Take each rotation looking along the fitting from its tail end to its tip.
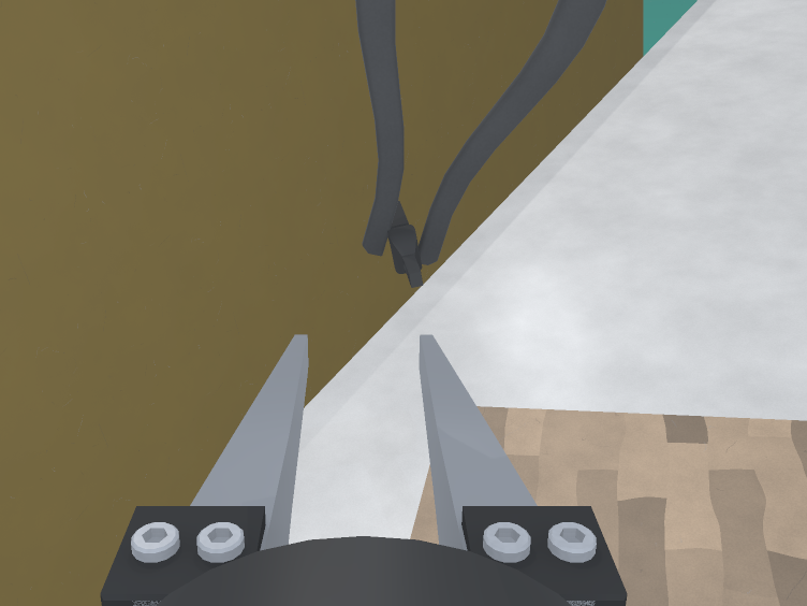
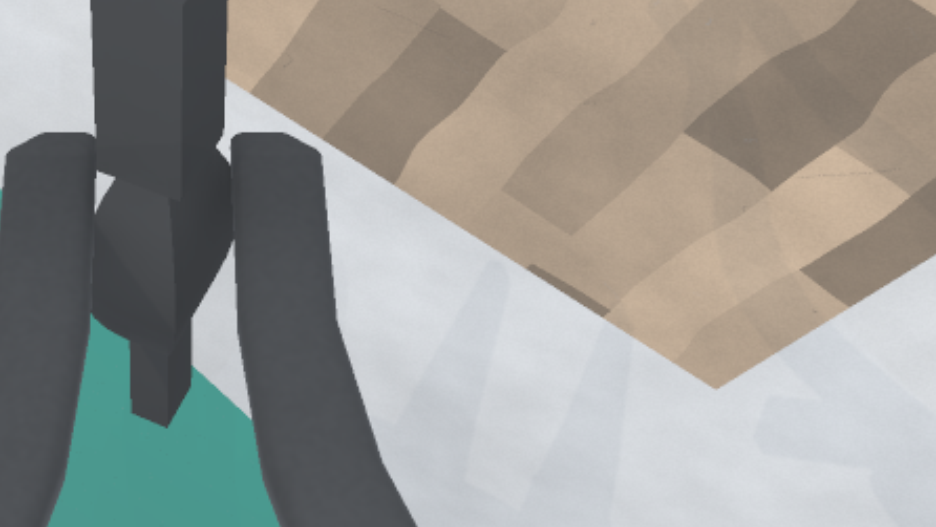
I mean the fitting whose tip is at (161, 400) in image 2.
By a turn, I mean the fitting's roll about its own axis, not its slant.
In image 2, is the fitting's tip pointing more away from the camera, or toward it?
Away

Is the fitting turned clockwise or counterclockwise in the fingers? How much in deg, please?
26° clockwise

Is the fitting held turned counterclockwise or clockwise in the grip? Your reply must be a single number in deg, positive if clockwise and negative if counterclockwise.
26
